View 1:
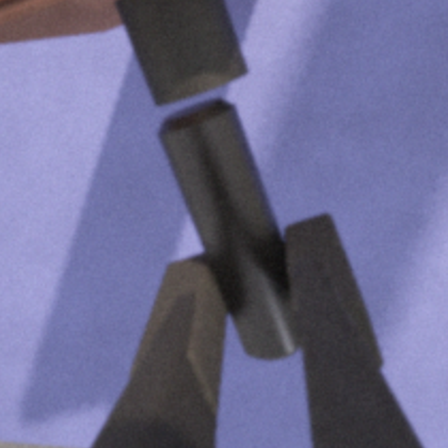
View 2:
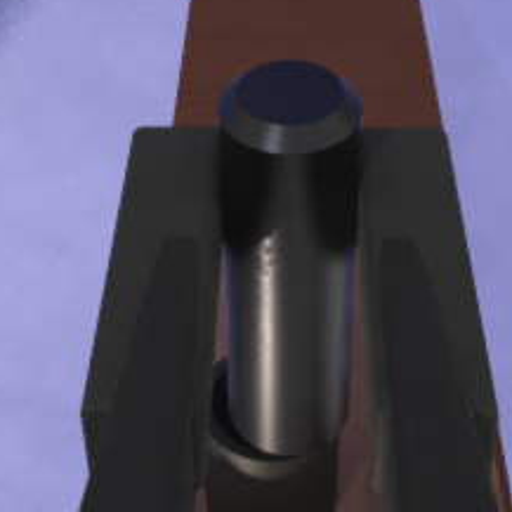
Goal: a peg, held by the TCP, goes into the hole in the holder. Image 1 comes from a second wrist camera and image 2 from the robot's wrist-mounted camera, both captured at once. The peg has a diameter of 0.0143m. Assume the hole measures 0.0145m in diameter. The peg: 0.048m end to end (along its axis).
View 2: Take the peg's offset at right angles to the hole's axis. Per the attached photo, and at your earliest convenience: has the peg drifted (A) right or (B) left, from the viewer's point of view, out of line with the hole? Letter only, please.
A
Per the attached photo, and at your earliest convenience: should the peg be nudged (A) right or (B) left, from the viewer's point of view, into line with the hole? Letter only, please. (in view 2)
B
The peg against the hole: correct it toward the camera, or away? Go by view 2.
away
